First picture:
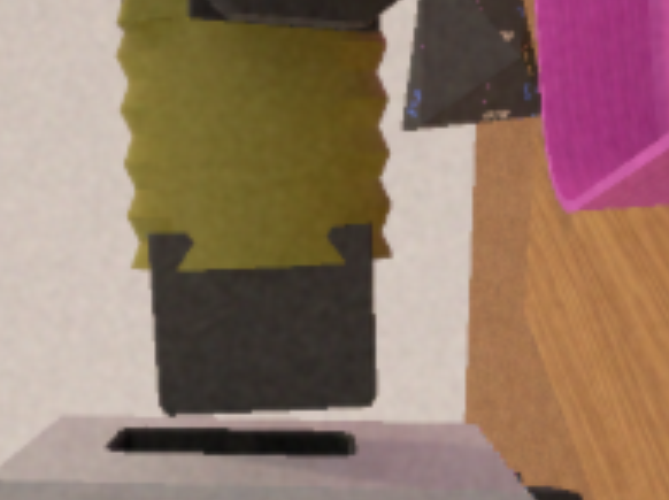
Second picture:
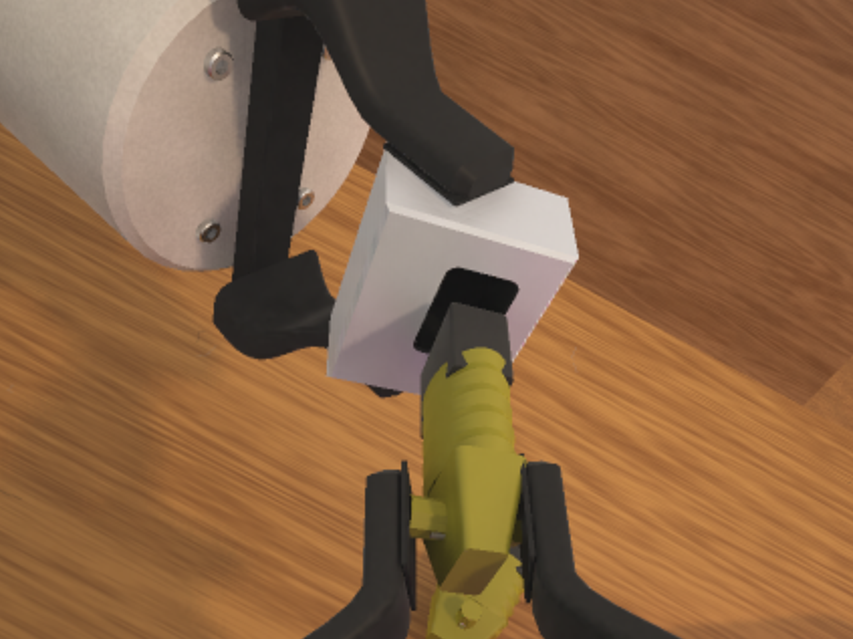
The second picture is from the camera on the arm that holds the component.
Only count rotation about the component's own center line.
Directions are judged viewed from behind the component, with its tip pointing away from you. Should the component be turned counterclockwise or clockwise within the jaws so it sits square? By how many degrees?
21 degrees counterclockwise

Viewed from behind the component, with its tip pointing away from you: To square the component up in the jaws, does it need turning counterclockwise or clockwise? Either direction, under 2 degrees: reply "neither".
Counterclockwise
